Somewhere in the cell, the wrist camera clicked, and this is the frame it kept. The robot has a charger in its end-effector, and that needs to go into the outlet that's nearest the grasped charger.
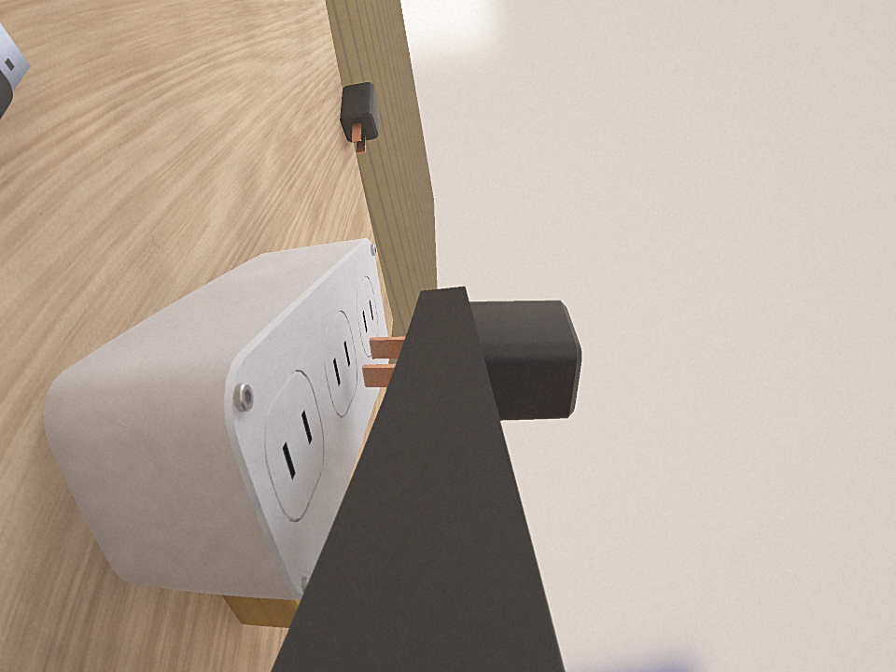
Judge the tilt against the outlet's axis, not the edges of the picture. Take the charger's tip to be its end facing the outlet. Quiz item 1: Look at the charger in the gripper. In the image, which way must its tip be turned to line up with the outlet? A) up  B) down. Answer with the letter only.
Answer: B

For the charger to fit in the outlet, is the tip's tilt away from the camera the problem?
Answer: No
